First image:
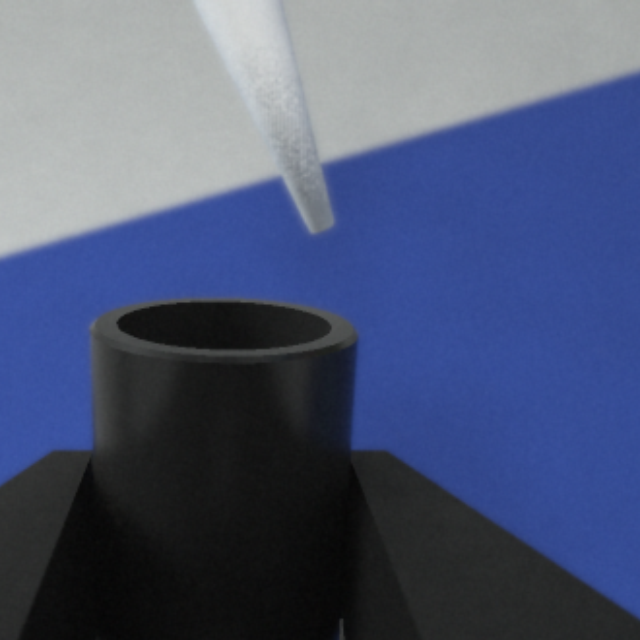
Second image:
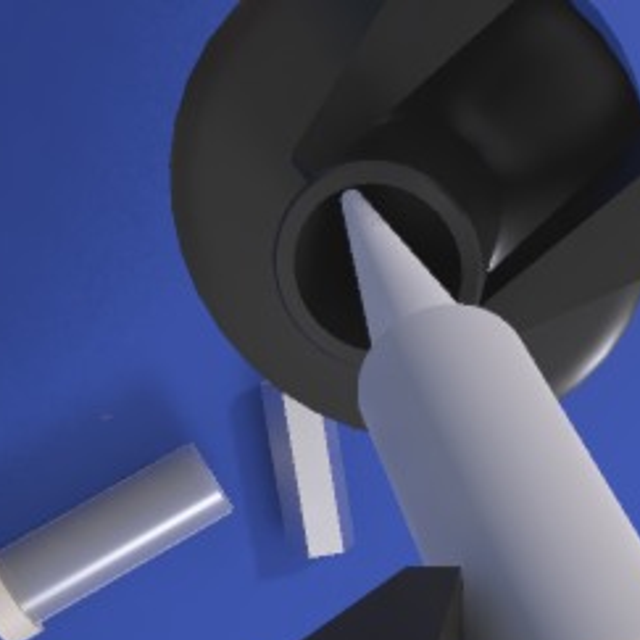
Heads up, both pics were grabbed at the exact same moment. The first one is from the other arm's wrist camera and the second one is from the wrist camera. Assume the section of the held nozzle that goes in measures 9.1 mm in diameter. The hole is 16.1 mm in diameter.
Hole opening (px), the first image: [224, 323]
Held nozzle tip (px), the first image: [322, 227]
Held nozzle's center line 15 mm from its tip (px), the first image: [243, 10]
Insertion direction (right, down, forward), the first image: [-0.02, 0.93, 0.35]
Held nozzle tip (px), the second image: [351, 199]
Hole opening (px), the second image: [378, 269]
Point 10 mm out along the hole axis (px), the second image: [364, 292]
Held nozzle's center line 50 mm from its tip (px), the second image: [506, 507]
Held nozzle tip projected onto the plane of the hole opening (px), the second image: [363, 185]
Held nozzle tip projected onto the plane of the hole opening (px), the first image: [316, 338]

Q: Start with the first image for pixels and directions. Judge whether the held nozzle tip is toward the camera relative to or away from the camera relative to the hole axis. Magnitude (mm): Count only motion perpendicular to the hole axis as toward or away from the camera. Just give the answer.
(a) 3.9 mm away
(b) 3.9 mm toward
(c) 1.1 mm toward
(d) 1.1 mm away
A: b

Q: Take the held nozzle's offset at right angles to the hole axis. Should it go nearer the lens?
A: No

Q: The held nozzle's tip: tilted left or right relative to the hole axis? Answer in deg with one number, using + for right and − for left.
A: 23

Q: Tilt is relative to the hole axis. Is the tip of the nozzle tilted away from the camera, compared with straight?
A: Yes

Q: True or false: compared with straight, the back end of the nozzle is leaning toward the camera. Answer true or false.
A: true

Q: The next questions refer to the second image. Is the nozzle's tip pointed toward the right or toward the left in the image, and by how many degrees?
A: Toward the left, 18°

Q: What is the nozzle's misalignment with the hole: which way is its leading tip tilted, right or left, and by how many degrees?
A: Left, 18 degrees
